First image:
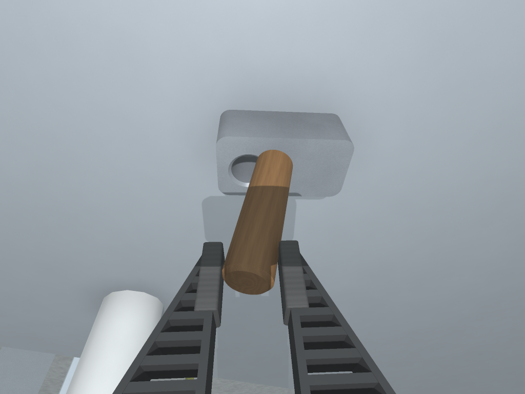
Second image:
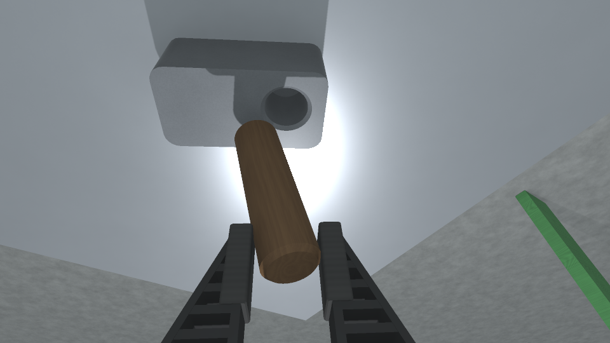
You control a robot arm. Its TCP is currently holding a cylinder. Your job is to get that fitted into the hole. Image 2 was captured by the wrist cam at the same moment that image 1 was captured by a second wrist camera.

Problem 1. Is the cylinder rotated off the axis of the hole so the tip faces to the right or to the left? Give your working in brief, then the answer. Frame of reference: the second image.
Tip at (255, 136)
50 mm back along its center line: (274, 202)
If it were straight, that would be at (248, 207)
The difference has a component of 25.0 px to the right
At about 2.39 px/mm, that's 25.0 / 2.39 = 10.5 mm
Its tail end leans asin(10.5 / 50) = 12° that way, so its tip points to the left
So: left

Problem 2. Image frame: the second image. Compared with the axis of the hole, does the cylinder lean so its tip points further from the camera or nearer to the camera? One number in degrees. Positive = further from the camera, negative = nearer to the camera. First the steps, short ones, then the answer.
If it were straight, the cylinder would be seen about 37° from end-on
It's seen about 35° from end-on
Its tail end leans 37 - 35 = 2° nearer to the camera, so its tip points further from the camera
So: 2

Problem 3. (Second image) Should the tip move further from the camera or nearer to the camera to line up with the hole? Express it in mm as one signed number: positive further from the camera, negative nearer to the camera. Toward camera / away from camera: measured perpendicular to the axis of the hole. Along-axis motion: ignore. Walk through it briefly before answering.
The second image: tip at (255, 136), hole at (286, 109)
The first image: tip at (275, 163), hole at (248, 171)
Let g be the gap along the axis, d the offset away from the second image's camera, and s the offset to the right in the second image
s ≈ -15.6 mm
In the second image it looks 13.7 mm out along the axis: 0.53 g + 0.85 d + 0.07 s = 13.7
In the first image it looks -5.1 mm out along the axis: 0.6 g - 0.79 d - 0.05 s = -5.1
Solving: g = 7.2 mm, d = 12.9 mm
So: -12.9
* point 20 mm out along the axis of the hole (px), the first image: (248, 191)
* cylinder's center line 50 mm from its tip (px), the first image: (260, 223)
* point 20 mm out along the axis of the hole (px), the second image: (286, 132)
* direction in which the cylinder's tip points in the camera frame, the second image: [-0.25, -0.63, 0.73]
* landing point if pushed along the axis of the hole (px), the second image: (256, 128)
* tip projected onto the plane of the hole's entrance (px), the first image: (274, 156)

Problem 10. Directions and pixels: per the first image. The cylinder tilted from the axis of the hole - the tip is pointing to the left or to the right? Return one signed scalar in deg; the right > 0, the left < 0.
12

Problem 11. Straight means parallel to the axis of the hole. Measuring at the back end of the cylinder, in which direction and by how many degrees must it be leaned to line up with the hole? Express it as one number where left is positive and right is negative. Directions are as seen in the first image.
-12°

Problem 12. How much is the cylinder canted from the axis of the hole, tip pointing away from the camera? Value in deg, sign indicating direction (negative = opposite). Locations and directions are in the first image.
-1

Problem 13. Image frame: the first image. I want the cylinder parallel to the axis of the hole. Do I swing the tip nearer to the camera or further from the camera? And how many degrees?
further, 1 deg
